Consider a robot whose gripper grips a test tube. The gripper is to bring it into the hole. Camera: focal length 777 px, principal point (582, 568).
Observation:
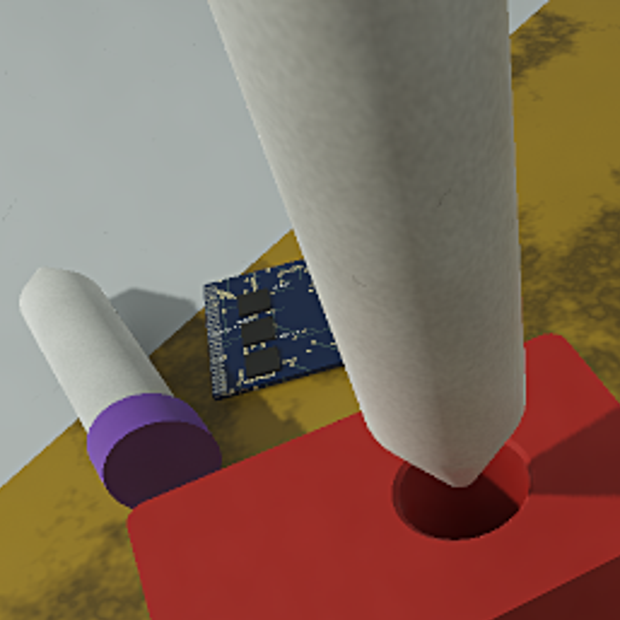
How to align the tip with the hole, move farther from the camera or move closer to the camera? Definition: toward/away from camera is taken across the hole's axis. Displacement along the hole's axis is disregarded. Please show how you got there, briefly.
Tip at (460, 472), hole at (462, 482)
Gap along the axis ≈ 7.4 mm
Pushed straight in, it lands at (469, 501)
Its miss has a component of 20.2 px closer to the camera
Scale that way ≈ 4.64 px/mm
Offset = 20.2 / 4.64 = 4.4 mm
Final answer: farther
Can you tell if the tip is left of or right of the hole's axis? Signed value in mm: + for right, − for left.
0.1
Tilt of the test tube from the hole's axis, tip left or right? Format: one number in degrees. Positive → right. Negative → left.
-3
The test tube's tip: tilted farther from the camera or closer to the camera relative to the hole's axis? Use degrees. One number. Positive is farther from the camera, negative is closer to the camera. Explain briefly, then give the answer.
If it were straight, the test tube would be seen about 43° from end-on
It's seen about 32° from end-on
Its top leans 43 - 32 = 11° closer to the camera, so its tip points farther from the camera
Final answer: 11
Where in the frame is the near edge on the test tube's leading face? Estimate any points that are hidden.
(464, 486)
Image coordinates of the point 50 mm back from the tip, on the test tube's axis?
(404, 201)
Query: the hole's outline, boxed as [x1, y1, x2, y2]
[397, 433, 528, 536]
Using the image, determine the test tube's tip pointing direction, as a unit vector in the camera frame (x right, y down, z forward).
[-0.04, 0.41, 0.91]
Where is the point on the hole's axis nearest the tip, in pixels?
(453, 452)
